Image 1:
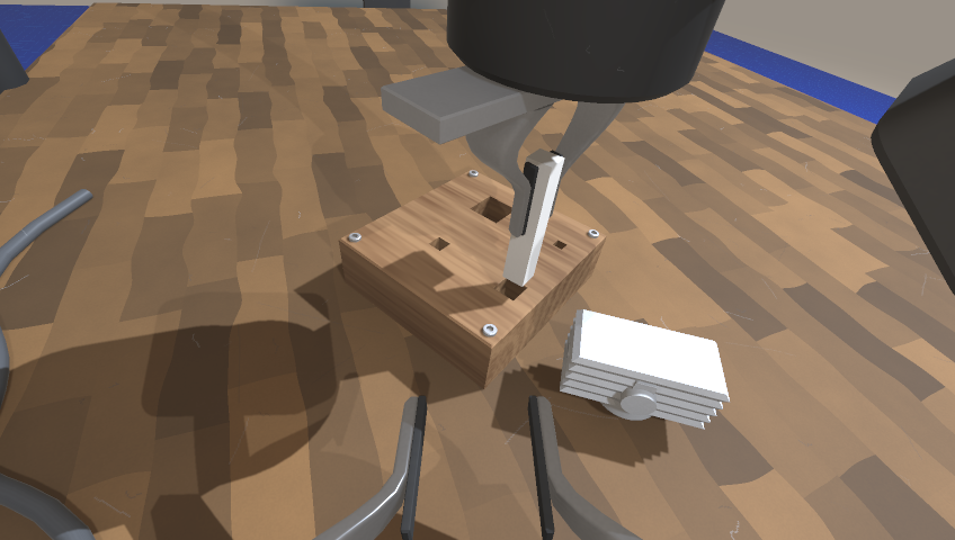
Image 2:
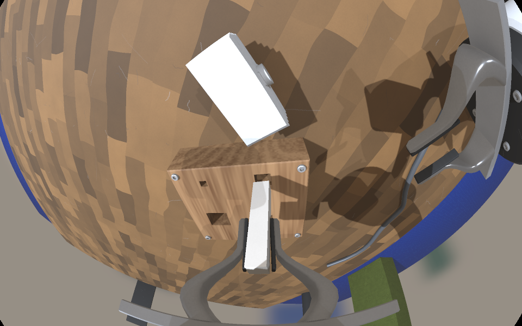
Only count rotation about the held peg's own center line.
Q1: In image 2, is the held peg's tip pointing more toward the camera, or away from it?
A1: away
